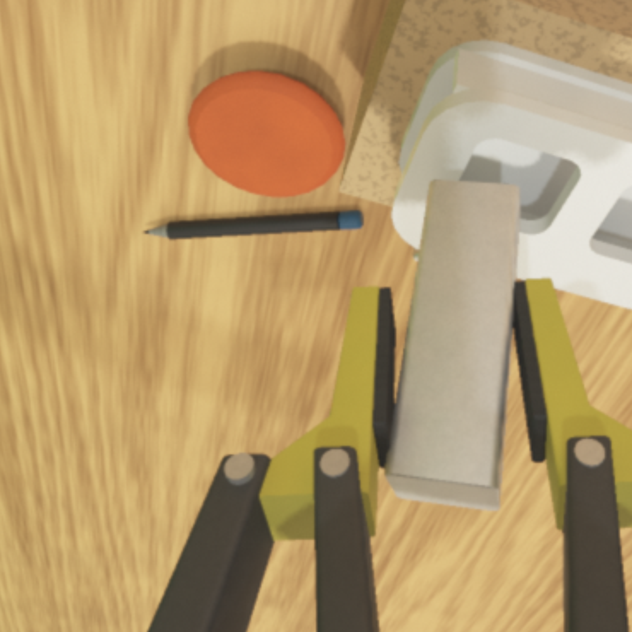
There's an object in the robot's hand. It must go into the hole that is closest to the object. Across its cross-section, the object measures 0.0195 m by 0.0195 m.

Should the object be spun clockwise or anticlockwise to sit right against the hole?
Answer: clockwise
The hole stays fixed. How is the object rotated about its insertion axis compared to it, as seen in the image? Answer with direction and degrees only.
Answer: counterclockwise 22 degrees
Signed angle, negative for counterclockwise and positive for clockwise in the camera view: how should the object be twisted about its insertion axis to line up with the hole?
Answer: 22°
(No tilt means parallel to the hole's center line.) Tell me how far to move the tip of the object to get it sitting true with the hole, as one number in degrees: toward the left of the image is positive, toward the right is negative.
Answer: 5°
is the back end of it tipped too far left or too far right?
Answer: left
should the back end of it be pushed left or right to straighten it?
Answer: right
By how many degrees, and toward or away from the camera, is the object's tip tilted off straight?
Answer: 15 degrees, toward the camera.
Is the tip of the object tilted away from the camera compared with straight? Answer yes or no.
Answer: no
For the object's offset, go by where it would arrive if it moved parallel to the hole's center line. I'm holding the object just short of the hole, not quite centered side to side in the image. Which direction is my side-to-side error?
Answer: Leftward.
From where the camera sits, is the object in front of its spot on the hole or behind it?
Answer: in front
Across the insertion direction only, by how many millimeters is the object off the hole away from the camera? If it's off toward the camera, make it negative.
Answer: -4.1 mm
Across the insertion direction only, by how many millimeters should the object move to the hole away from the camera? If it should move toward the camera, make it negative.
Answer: +4.1 mm
